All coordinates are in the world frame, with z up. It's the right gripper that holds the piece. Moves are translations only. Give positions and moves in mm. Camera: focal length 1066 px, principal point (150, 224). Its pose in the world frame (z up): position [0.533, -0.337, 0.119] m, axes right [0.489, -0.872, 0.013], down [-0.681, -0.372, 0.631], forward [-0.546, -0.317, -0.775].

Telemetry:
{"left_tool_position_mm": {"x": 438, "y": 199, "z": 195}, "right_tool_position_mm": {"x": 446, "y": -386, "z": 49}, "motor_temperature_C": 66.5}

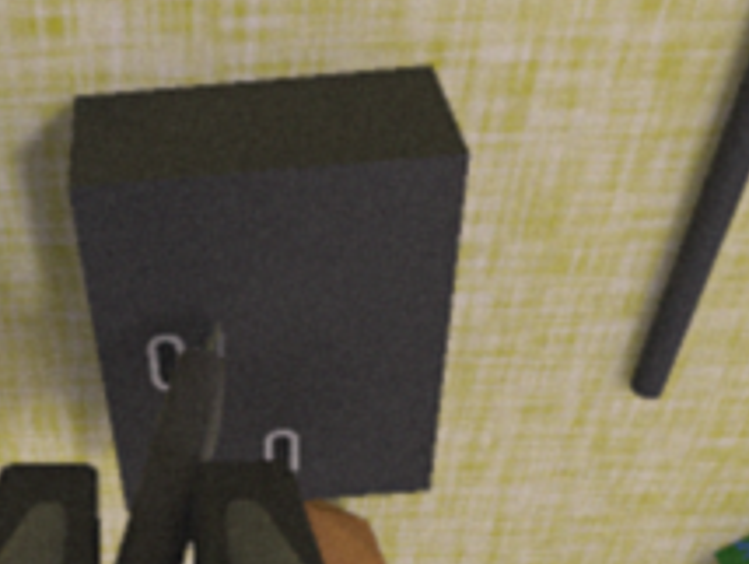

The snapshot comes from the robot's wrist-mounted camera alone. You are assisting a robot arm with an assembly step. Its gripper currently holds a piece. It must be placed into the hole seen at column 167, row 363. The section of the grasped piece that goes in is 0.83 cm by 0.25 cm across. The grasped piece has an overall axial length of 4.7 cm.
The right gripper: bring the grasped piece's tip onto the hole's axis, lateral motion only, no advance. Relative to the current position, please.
{"x": -10, "y": 1, "z": 0}
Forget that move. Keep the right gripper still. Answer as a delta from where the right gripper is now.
{"x": 0, "y": 0, "z": 0}
